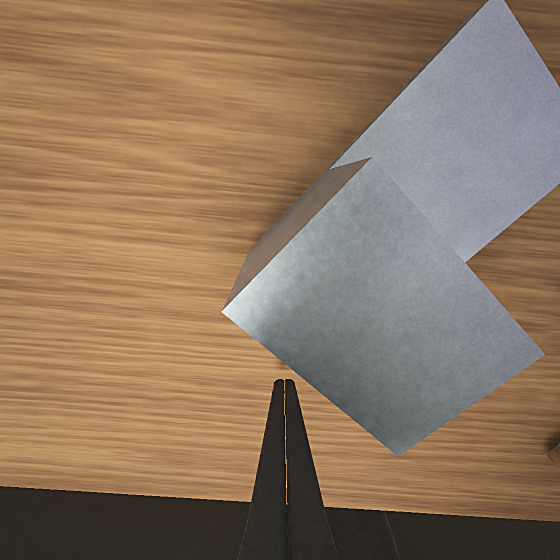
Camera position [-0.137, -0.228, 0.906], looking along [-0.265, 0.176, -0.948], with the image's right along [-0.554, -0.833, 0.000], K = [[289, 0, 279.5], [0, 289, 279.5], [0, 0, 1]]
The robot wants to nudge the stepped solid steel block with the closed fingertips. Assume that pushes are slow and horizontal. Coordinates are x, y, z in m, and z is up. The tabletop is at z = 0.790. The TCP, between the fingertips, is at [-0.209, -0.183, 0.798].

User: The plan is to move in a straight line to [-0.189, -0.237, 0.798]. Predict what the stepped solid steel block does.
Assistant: It slides, and turns counterclockwise by about 20° (seen from above).
